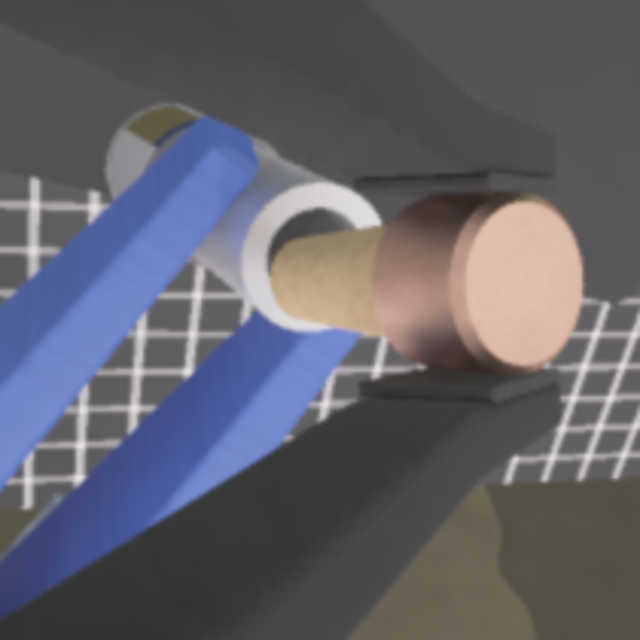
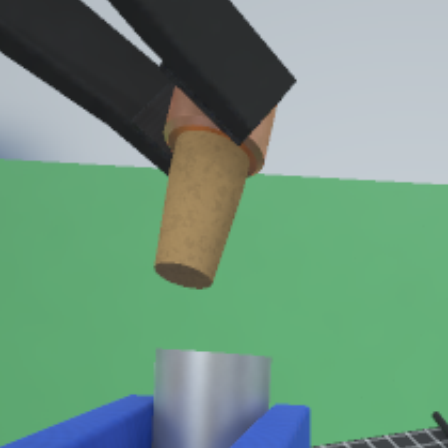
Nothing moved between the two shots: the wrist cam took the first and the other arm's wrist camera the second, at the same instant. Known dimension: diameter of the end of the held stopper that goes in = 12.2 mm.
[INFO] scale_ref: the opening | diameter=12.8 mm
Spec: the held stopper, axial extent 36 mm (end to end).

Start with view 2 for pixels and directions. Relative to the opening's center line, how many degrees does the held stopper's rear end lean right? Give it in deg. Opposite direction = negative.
+9.8
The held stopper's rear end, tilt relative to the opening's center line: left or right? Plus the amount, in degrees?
9.8° right
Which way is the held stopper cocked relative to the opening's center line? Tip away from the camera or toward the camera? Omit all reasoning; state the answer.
toward
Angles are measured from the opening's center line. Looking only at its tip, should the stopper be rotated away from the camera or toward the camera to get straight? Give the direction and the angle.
Away from the camera, 15.9°
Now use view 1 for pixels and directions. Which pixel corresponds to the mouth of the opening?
(316, 258)
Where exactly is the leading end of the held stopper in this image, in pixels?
(305, 278)
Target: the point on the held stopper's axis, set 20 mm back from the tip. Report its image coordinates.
(416, 281)
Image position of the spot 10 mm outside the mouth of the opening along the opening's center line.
(346, 276)
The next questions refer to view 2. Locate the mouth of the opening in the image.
(214, 353)
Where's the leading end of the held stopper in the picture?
(183, 276)
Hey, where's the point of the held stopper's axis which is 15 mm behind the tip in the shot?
(203, 194)
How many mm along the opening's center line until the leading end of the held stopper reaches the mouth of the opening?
12.1 mm
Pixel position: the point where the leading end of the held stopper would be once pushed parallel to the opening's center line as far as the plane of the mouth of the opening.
(180, 350)
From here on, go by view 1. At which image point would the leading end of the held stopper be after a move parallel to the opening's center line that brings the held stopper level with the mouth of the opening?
(272, 255)
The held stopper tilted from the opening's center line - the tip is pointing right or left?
left
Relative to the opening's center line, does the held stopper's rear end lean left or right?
right
